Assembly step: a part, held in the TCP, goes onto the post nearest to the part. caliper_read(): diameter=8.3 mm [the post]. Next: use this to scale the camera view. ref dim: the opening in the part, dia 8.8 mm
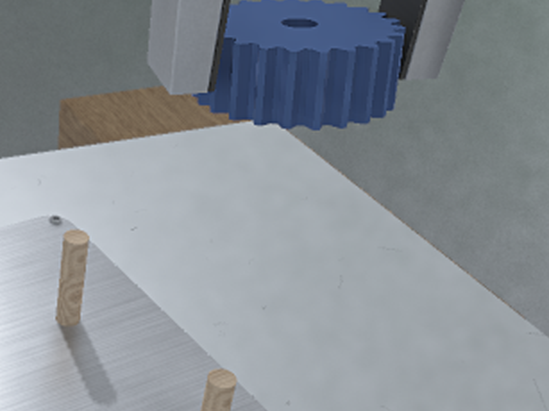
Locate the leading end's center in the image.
(292, 96)

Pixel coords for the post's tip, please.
(222, 378)

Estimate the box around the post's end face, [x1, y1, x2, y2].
[207, 368, 236, 387]

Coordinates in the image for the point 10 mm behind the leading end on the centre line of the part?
(296, 56)

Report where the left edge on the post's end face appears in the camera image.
(207, 374)

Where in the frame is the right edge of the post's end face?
(236, 381)

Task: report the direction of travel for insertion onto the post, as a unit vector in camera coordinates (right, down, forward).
[-0.10, 0.77, 0.63]

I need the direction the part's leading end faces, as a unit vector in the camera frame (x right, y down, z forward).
[-0.01, 0.87, 0.49]

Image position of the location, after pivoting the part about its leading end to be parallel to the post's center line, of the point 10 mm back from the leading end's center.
(301, 58)

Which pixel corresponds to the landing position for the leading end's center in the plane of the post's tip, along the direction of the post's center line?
(235, 353)

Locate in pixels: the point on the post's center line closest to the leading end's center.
(278, 117)

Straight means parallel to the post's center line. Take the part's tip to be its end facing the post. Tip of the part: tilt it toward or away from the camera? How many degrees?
Away, 8.4°

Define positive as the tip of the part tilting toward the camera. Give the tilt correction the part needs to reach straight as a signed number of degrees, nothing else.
-8.4

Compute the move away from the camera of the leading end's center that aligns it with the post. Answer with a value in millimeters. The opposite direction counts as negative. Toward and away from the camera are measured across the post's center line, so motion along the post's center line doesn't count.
-12.3

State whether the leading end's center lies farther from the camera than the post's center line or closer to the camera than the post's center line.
farther

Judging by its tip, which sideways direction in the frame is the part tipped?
Right

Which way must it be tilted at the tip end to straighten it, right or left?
left

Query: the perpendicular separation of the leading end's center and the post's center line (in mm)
12.5
